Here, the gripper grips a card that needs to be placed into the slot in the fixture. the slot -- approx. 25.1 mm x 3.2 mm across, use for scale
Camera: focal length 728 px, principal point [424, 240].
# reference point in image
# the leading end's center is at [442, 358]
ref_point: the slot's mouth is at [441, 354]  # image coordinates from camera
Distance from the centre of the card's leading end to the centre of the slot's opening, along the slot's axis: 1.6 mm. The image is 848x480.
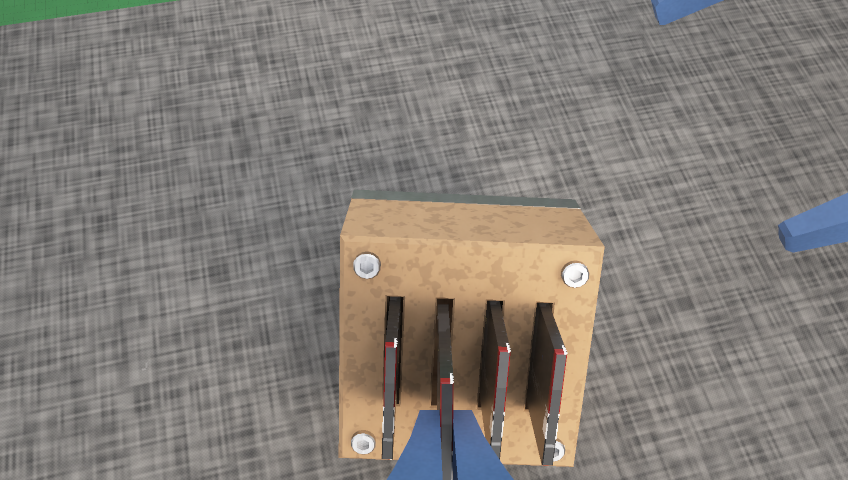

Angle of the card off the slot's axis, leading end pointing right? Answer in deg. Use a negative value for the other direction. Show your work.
Leading end at [442, 358]
30 mm back along its center line: [446, 441]
If it were straight, that would be at [446, 449]
The difference has a component of 0.3 px left
At about 6.04 px/mm, that's 0.3 / 6.04 = 0.0 mm
Its rear end leans asin(0.0 / 30) = 0° that way
Answer: 0
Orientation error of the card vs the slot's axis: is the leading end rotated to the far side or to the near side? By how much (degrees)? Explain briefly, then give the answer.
Leading end at [442, 358]
30 mm back along its center line: [446, 441]
If it were straight, that would be at [446, 449]
The difference has a component of 7.5 px to the near side
At about 5.07 px/mm, that's 7.5 / 5.07 = 1.5 mm
Its rear end leans asin(1.5 / 30) = 3° that way, so its leading end points to the far side
Answer: Far side, 3°
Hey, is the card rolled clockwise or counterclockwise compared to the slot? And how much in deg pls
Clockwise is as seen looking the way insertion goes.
Counterclockwise, 3°
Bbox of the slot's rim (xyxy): [431, 299, 453, 407]
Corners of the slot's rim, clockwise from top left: [437, 299], [453, 299], [446, 407], [431, 406]
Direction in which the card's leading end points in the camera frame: [0.00, -0.30, 0.95]
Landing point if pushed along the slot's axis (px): [442, 354]
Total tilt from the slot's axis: 3°
